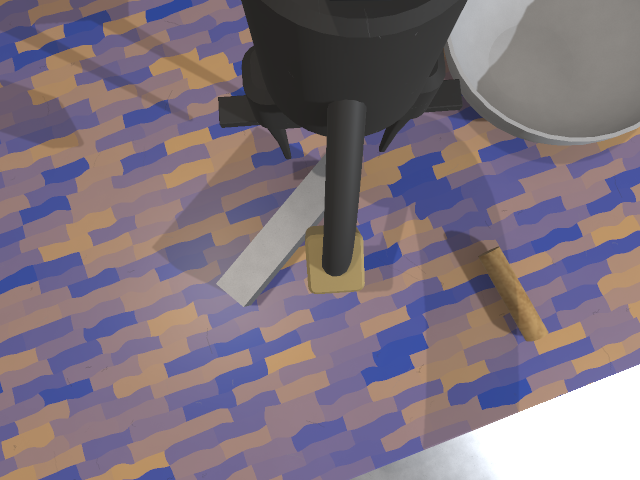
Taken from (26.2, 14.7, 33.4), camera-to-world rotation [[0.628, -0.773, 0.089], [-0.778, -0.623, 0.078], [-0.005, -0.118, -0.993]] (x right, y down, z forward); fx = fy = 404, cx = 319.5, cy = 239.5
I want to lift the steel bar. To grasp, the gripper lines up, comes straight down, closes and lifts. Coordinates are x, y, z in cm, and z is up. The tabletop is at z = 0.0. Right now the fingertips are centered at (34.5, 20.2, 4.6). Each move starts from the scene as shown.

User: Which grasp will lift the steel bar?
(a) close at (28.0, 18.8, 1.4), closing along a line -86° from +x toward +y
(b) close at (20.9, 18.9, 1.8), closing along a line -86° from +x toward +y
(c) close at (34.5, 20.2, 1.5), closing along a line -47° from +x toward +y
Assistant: (a)

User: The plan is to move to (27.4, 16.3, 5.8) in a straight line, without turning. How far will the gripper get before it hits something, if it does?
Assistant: All the way

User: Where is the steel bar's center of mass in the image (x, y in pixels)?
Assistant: (287, 230)

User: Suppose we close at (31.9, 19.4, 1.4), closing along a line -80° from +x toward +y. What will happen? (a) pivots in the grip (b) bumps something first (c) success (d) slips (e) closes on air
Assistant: a

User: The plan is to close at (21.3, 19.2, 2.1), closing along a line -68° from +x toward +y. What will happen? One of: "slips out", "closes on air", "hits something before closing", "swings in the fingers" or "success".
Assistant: slips out

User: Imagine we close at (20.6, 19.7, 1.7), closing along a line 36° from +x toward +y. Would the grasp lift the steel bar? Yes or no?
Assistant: No

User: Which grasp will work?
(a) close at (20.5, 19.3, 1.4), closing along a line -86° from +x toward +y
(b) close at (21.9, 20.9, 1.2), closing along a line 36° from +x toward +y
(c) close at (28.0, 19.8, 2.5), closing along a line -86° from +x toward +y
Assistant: (c)

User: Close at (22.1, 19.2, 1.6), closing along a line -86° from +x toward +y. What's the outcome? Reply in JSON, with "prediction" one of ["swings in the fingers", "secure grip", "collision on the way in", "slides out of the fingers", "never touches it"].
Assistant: {"prediction": "swings in the fingers"}

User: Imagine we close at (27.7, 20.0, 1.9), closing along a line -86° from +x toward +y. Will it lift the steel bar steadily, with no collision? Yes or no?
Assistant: Yes
